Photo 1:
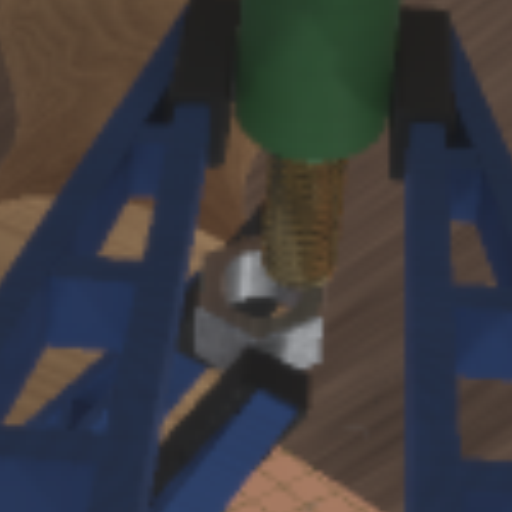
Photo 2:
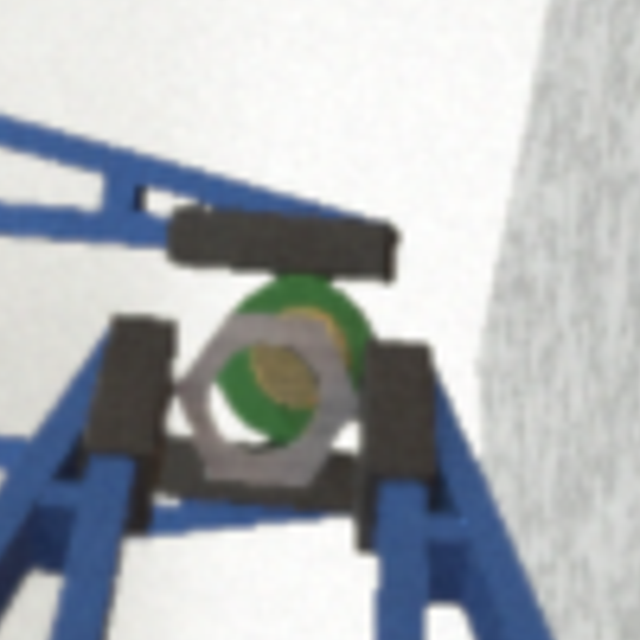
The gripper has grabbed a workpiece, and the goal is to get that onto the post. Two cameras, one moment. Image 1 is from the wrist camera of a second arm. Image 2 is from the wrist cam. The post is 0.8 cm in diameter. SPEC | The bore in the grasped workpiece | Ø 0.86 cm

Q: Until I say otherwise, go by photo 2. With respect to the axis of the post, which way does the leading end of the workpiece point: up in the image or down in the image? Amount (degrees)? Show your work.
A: Leading end at [263, 397]
10 mm back along its center line: [269, 398]
If it were straight, that would be at [262, 398]
The difference has a component of 0.4 px down in the image
At about 13.31 px/mm, that's 0.4 / 13.31 = 0.0 mm
Its tail end leans asin(0.0 / 10) = 0° that way
So: 0 deg
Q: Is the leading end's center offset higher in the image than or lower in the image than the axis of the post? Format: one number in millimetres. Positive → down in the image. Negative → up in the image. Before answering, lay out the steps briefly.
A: Leading end at [263, 397], post at [301, 357]
Gap along the axis ≈ 0.5 mm
Pushed straight on, it lands at [263, 397]
Its miss has a component of 40.5 px down in the image
Scale that way ≈ 12.57 px/mm
Offset = 40.5 / 12.57 = 3.2 mm
So: 3.2
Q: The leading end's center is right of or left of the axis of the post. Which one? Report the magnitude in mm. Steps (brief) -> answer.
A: Leading end at [263, 397], post at [301, 357]
Gap along the axis ≈ 0.5 mm
Pushed straight on, it lands at [263, 397]
Its miss has a component of 37.4 px left
Scale that way ≈ 12.38 px/mm
Offset = 37.4 / 12.38 = 3.0 mm
So: left, 3.0 mm
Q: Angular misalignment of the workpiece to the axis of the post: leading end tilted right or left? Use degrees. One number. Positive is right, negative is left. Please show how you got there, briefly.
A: Leading end at [263, 397]
10 mm back along its center line: [269, 398]
If it were straight, that would be at [262, 398]
The difference has a component of 6.7 px right
At about 13.09 px/mm, that's 6.7 / 13.09 = 0.5 mm
Its tail end leans asin(0.5 / 10) = 3° that way, so its leading end points left
So: -3
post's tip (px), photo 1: [298, 263]
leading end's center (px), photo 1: [262, 284]
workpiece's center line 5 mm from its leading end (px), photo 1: [260, 317]
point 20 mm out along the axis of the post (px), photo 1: [287, 398]
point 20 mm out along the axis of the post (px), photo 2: [304, 354]
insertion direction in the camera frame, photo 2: [-0.07, 0.19, 0.98]
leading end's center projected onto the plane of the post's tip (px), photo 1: [262, 280]
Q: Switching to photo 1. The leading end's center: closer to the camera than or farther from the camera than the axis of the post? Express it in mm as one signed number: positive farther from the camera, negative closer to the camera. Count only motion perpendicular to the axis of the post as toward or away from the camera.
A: -2.7
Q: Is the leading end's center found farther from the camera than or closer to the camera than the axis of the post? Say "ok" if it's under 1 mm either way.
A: closer
